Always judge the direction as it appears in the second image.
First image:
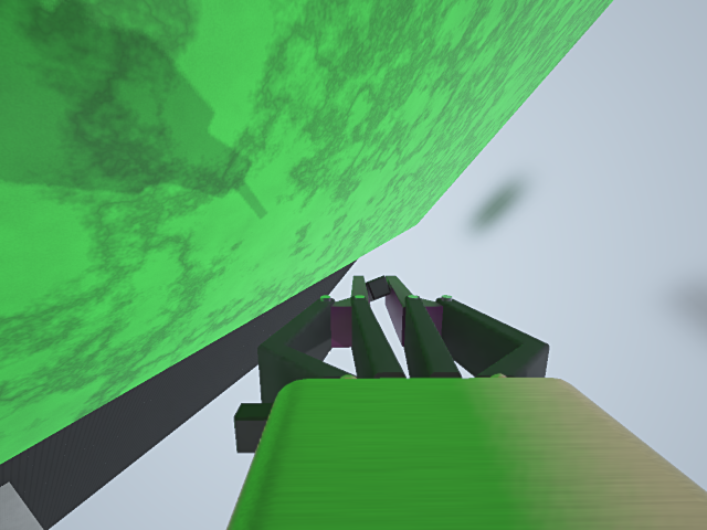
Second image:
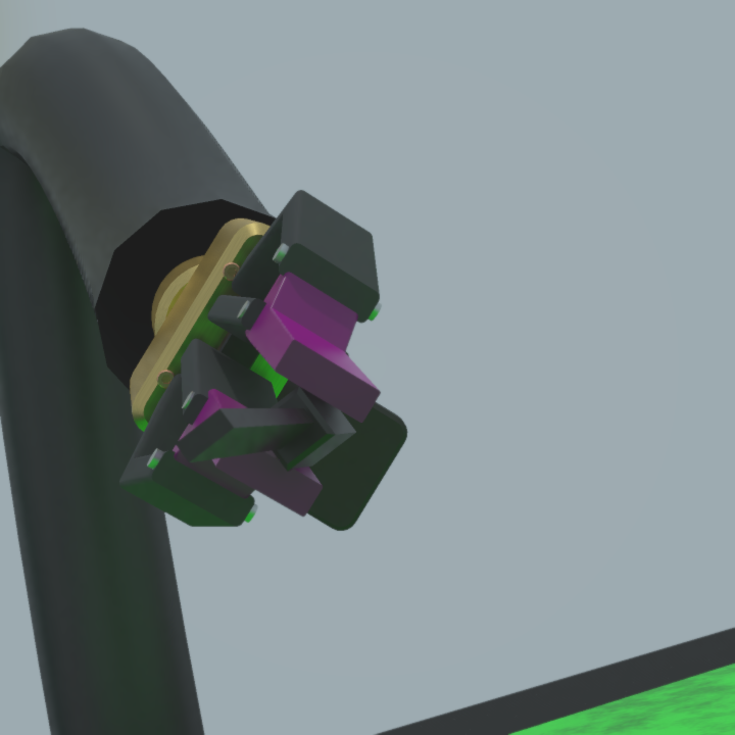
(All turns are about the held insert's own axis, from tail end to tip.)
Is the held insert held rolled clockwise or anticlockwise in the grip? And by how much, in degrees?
clockwise, 21 degrees
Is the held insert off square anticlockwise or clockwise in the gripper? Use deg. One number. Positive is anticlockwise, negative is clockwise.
-21
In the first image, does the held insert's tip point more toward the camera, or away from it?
away
